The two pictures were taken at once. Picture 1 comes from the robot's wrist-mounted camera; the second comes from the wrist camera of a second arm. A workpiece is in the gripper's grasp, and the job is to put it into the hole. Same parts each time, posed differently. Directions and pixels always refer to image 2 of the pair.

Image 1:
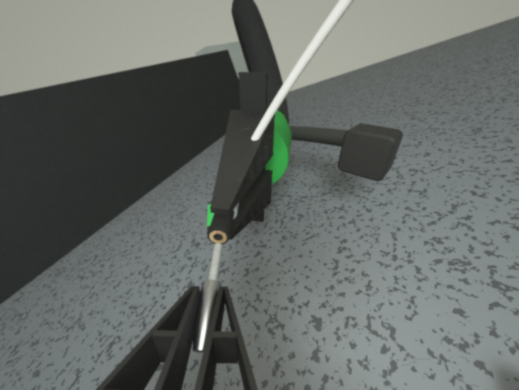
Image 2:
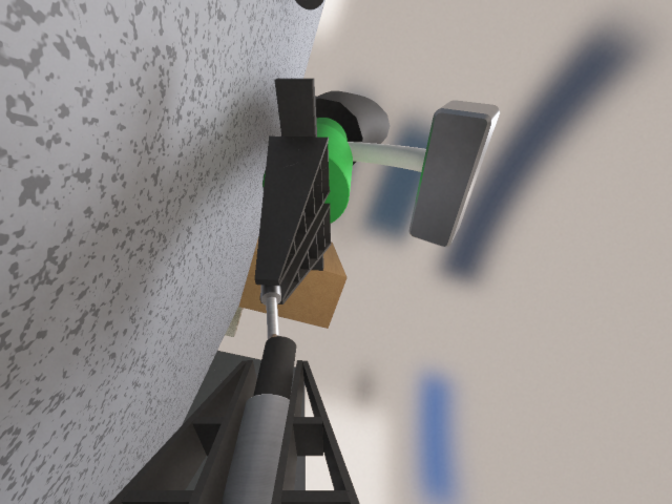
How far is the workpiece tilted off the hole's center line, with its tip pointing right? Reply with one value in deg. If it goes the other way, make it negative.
12
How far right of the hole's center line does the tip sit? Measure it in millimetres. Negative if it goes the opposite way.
-2.8
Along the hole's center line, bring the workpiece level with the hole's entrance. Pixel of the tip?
(272, 344)

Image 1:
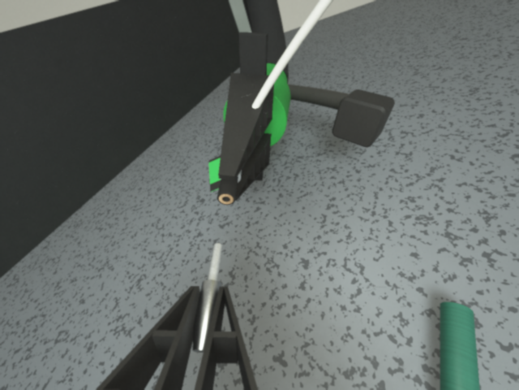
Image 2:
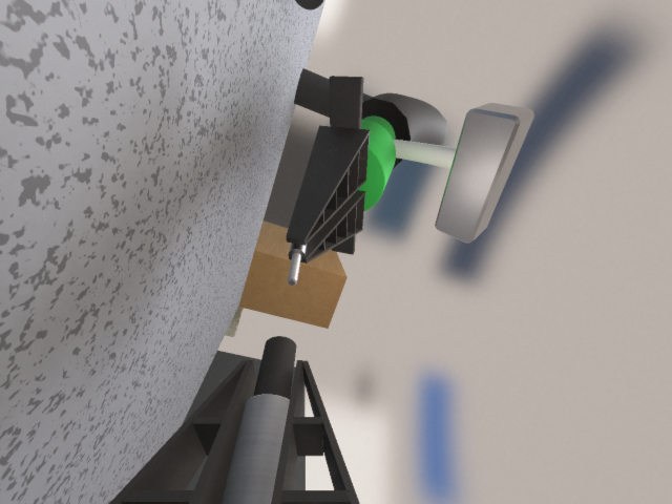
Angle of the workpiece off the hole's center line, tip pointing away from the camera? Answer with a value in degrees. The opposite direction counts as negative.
0
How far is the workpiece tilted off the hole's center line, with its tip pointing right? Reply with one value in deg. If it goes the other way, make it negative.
0
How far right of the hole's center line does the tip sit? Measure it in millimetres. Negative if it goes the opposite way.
0.0
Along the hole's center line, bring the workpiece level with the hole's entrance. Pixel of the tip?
(281, 344)

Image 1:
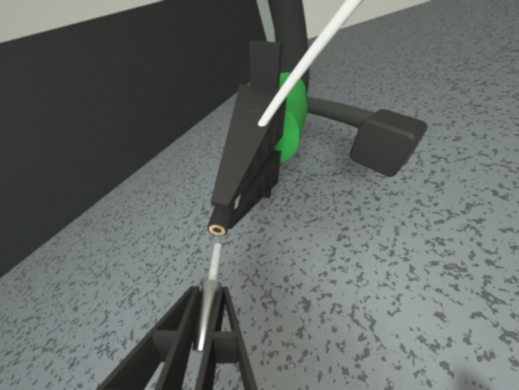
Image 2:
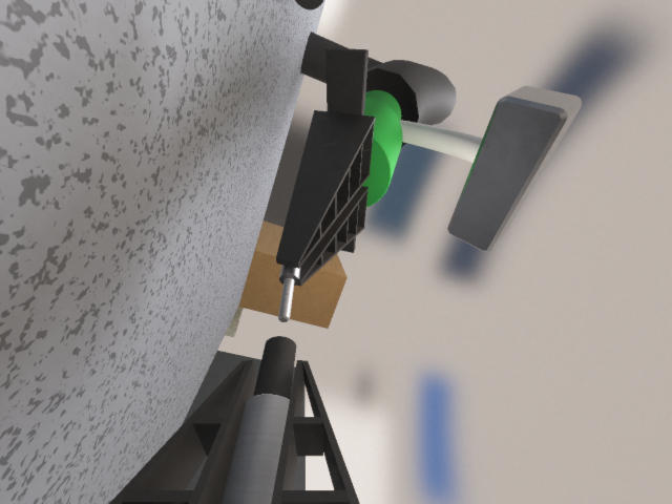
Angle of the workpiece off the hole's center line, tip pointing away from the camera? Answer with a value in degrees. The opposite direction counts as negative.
6
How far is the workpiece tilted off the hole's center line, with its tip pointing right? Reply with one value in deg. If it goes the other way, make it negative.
2
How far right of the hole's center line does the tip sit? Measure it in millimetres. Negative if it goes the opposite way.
-0.6
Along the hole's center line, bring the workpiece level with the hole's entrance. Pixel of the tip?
(280, 339)

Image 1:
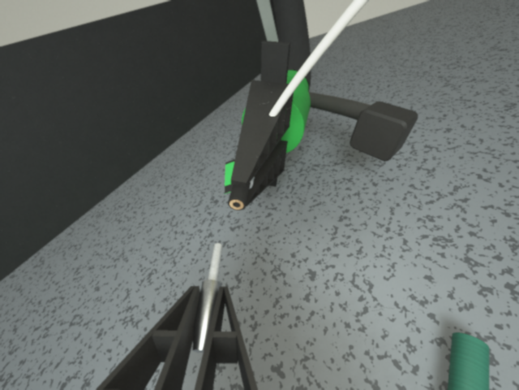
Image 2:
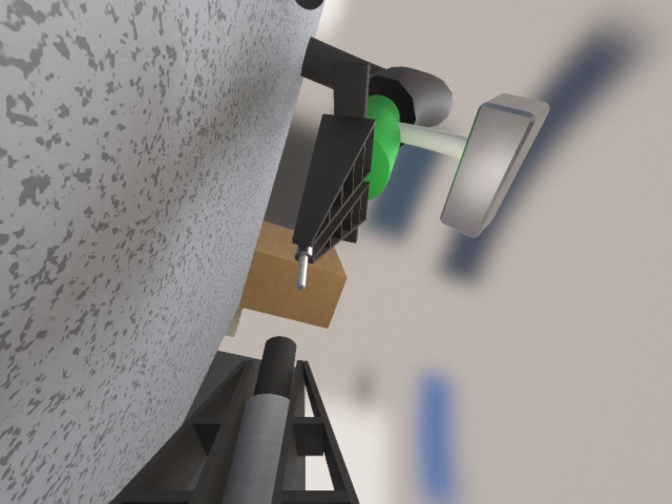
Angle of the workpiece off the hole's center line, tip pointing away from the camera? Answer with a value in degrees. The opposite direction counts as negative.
6
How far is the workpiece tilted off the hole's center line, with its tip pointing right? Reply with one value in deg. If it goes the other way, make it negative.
2
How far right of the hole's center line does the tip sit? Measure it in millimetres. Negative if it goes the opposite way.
3.7
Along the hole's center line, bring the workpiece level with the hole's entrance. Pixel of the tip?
(291, 349)

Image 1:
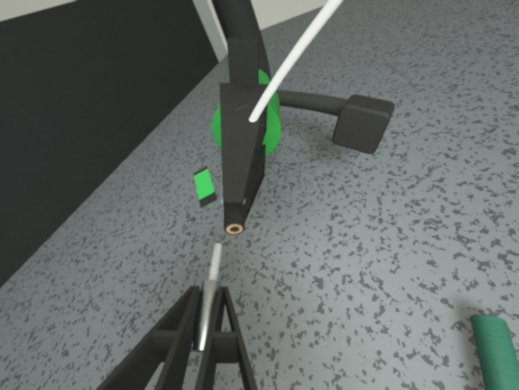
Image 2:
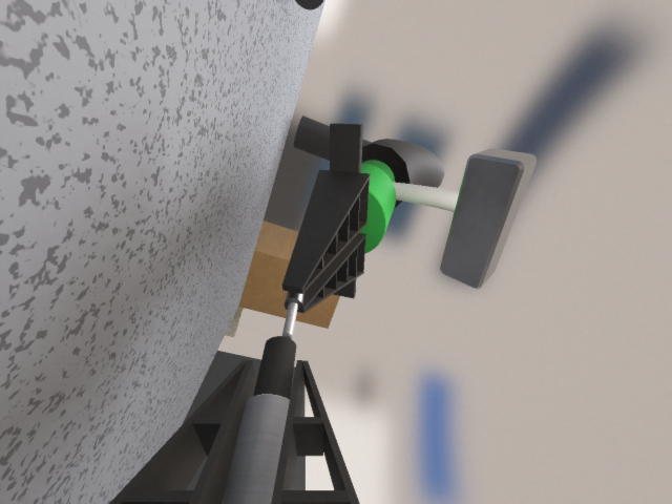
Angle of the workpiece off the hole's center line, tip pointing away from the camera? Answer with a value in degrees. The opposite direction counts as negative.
-7
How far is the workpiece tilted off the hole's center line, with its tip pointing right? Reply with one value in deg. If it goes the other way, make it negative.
-2
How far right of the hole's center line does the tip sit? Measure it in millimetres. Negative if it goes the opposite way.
1.6
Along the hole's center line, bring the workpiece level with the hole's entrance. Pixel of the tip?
(283, 357)

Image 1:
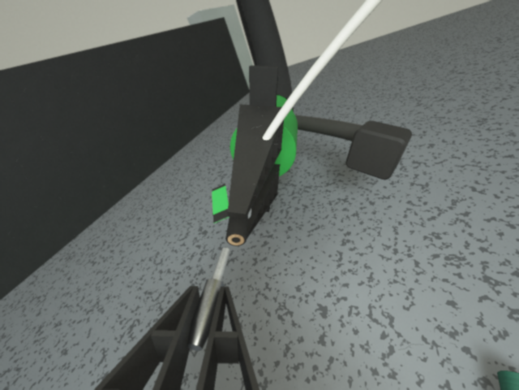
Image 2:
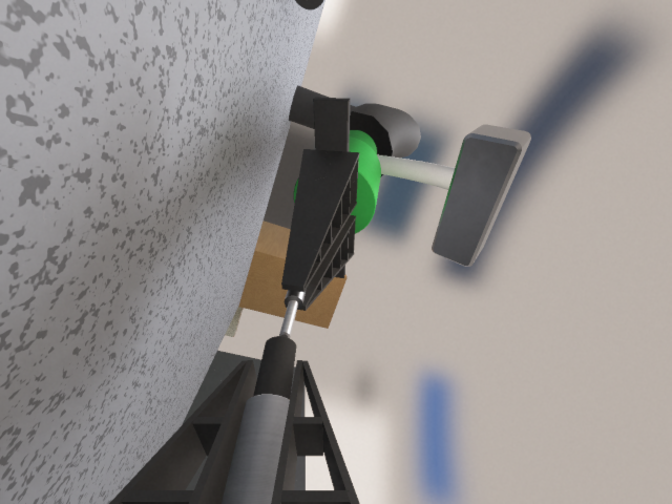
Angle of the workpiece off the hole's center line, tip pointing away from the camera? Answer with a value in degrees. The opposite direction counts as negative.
-6
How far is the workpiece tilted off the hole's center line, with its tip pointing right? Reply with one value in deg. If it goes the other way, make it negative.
-4
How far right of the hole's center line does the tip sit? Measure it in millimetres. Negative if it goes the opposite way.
0.7
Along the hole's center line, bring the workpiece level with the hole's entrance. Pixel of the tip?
(281, 351)
